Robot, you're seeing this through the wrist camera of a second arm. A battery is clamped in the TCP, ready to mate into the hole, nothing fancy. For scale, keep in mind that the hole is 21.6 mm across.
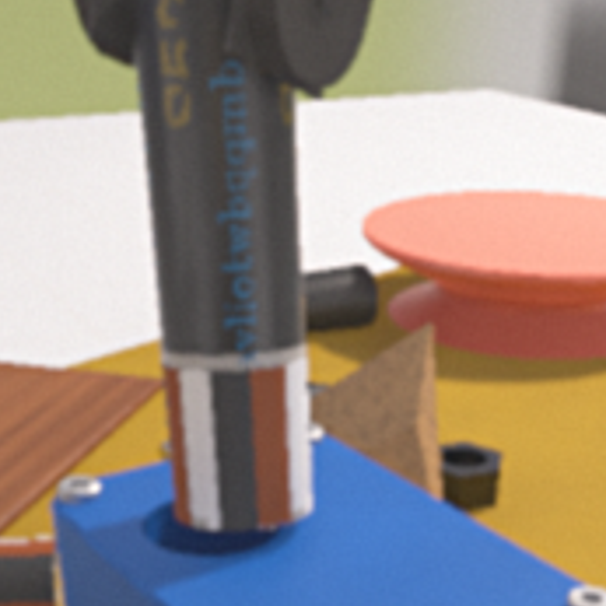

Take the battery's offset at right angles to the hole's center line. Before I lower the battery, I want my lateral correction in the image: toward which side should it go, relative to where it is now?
The left.

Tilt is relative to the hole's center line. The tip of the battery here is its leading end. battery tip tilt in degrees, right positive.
1.9

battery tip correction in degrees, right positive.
-1.9

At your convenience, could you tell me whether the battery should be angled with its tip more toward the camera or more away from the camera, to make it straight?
Away

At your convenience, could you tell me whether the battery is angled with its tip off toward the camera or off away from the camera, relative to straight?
Toward

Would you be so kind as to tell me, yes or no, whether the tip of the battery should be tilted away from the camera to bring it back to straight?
Yes
